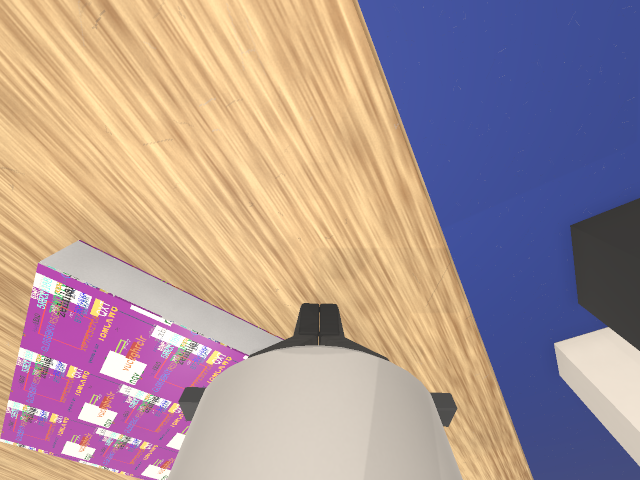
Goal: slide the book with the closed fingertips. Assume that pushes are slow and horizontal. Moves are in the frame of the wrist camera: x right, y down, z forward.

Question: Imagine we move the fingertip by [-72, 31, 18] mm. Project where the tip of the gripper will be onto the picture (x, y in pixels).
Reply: [198, 355]

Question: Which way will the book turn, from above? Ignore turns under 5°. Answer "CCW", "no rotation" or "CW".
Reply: no rotation

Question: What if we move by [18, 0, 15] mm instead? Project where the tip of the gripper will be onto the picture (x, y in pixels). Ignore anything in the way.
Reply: [350, 304]

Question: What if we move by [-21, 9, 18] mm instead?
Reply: [284, 318]

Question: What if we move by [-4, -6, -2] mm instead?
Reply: [312, 301]
